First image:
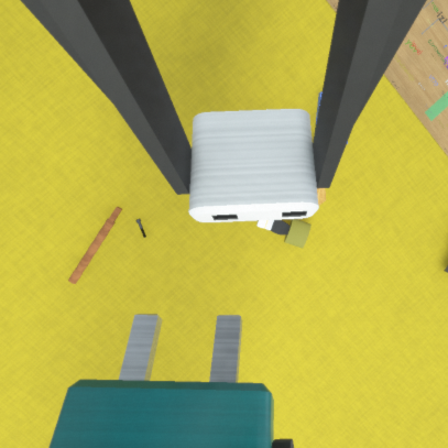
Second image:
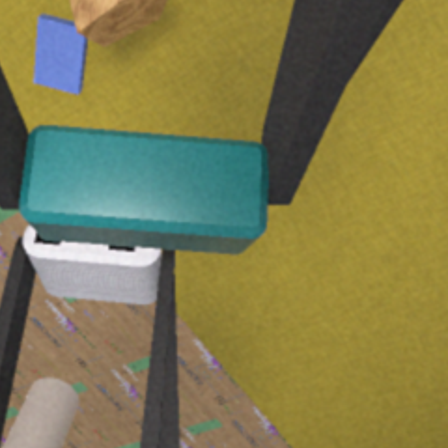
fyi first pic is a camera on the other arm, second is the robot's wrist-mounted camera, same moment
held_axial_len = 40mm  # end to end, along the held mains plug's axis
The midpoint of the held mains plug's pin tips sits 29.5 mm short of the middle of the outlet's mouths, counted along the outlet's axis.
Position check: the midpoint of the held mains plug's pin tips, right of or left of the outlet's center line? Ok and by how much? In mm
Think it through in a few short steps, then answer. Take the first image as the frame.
Leading end at (189, 316), outlet at (259, 215)
Gap along the axis ≈ 29.5 mm
Pushed straight in, it lands at (193, 211)
Its miss has a component of 66.2 px left
Scale that way ≈ 3.27 px/mm
Offset = 66.2 / 3.27 = 20.2 mm
=> left, 20.2 mm

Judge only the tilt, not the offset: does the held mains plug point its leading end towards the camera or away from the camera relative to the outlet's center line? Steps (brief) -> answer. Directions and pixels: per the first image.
If it were straight, the held mains plug would be seen about 87° from end-on
It's seen about 73° from end-on
Its tail end leans 87 - 73 = 14° towards the camera, so its leading end points away from the camera
=> away

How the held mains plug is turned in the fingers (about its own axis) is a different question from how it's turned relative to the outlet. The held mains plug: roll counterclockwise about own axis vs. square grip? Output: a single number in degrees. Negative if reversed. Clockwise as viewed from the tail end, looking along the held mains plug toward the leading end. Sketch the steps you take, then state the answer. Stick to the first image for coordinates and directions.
Across its leading end, its midline runs from (137, 315) to (241, 316)
Square in the fingers, that would run from (139, 316) to (241, 315)
So it's rolled about 5° clockwise
=> -5

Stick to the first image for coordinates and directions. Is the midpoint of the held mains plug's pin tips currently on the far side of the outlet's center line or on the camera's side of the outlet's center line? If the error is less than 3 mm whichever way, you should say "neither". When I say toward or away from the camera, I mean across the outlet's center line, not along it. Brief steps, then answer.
The first image: leading end at (189, 316), outlet at (259, 215)
The second image: leading end at (145, 221), outlet at (85, 238)
Let g be the gap along the axis, d the offset away from the first image's camera, and s the offset to the right in the first image
s ≈ -20.3 mm
In the first image it looks 26.1 mm out along the axis: 0.95 g + 0.3 d + 0.03 s = 26.1
In the second image it looks 0.1 mm out along the axis: 0.44 g + 0.78 d + 0.45 s = 0.1
Solving: g = 29.7 mm, d = -4.9 mm
=> camera's side

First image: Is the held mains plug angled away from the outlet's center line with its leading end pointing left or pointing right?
right

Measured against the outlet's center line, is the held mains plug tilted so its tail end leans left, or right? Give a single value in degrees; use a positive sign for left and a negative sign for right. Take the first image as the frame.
6

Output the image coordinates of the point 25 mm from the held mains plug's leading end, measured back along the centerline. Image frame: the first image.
(171, 427)

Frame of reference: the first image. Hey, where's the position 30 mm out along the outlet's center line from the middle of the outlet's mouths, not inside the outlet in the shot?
(263, 315)

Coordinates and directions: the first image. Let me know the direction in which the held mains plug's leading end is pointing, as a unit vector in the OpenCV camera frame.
[0.02, -0.80, 0.60]

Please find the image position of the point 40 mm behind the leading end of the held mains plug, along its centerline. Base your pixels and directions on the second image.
(146, 178)

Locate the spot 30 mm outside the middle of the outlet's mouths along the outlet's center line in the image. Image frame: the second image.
(71, 189)

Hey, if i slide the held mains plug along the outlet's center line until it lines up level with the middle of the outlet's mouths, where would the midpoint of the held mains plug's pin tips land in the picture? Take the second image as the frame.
(148, 267)
